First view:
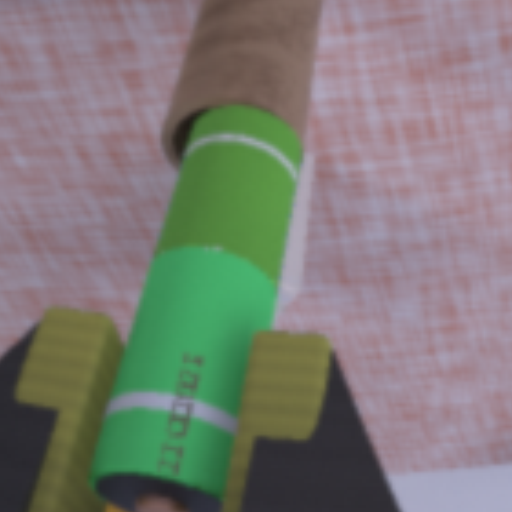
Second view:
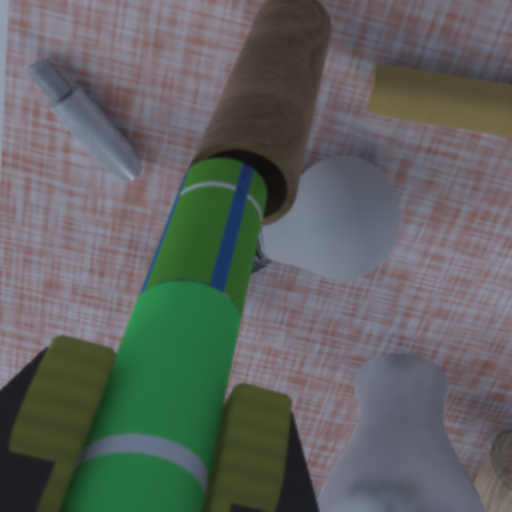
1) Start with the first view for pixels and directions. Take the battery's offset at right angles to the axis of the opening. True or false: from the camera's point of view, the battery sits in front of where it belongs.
True

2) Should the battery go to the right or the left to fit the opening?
It should go to the left.

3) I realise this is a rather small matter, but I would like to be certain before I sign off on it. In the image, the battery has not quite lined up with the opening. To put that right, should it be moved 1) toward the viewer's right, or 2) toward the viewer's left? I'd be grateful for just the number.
2

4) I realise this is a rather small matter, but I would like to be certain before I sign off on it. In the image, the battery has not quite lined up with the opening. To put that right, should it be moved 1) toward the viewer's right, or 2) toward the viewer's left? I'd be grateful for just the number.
2

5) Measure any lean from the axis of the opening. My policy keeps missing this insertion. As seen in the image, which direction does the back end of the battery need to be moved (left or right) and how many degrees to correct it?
Right, 2 degrees

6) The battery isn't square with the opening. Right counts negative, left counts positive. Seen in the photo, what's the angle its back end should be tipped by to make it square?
-2°

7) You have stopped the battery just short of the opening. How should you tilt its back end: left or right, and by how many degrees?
Right, 2°
